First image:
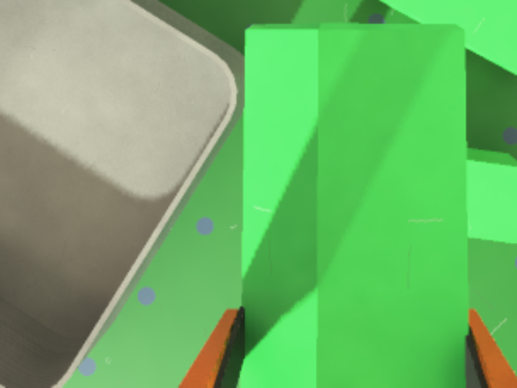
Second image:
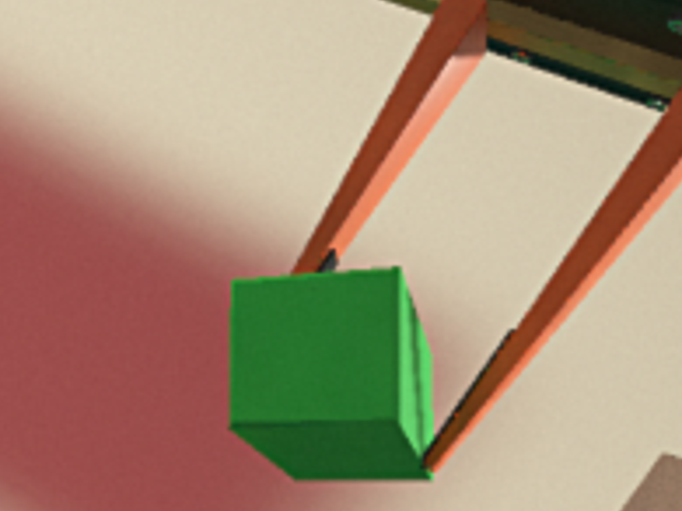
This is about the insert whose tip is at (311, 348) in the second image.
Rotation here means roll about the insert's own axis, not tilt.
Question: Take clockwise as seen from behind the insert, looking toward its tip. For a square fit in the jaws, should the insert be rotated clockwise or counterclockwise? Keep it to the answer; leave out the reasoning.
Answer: counterclockwise
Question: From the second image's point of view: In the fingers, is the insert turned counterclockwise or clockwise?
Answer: counterclockwise
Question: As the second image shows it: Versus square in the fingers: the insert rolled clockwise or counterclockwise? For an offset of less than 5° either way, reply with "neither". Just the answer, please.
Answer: counterclockwise
